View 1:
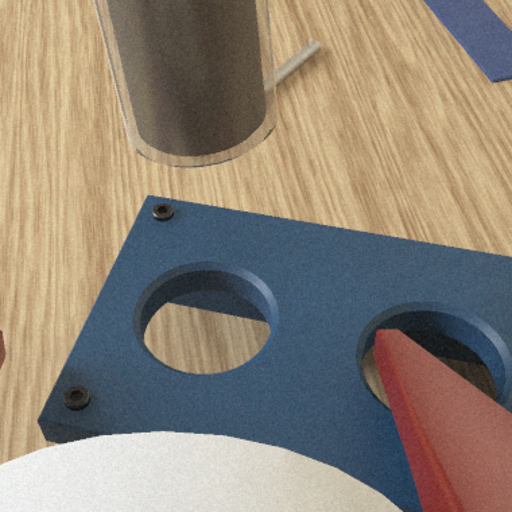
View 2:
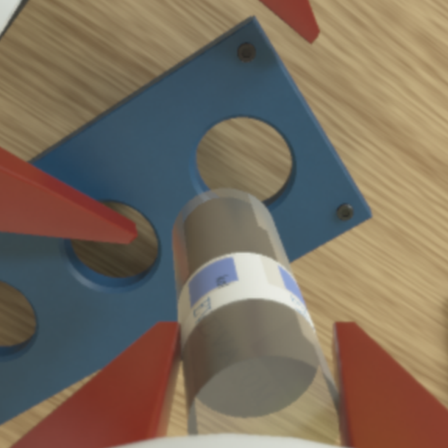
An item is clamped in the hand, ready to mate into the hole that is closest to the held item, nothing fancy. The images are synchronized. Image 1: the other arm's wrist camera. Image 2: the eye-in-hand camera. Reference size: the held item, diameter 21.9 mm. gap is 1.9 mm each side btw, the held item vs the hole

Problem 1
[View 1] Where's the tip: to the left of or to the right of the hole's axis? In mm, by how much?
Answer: right, 1.6 mm
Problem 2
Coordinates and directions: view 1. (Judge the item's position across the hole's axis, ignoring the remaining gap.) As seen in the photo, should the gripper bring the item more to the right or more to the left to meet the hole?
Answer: It should bring it more to the left.
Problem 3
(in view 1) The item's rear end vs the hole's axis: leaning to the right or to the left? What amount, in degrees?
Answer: left, 5°
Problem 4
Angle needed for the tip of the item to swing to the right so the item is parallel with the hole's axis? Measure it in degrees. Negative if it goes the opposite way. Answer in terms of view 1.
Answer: -5
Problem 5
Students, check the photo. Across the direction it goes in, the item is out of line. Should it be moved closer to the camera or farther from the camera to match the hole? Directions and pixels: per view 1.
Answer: Farther
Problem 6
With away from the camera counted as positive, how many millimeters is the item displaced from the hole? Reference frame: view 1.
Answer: -1.4 mm
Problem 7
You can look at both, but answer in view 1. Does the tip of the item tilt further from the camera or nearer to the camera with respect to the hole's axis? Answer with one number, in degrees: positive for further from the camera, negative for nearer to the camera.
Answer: -7
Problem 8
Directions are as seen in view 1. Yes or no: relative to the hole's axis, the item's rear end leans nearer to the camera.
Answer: no
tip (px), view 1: (203,127)
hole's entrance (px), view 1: (205,315)
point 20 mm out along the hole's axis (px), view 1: (200,242)
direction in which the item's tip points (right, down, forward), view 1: [0.14, 0.70, 0.70]
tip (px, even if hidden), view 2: (223,235)
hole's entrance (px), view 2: (242,167)
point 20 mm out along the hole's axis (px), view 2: (239,194)
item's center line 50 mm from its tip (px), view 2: (250,354)
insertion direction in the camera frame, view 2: [0.00, -0.46, 0.89]
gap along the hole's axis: 45.0 mm
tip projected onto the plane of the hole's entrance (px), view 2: (234,169)
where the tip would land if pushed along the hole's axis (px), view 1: (214,320)
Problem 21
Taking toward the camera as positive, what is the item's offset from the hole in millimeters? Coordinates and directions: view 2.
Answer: -0.7 mm
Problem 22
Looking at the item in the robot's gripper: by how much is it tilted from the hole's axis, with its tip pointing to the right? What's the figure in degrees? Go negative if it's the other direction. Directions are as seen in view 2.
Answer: -8
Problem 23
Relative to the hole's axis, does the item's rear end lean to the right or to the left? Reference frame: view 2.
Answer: right
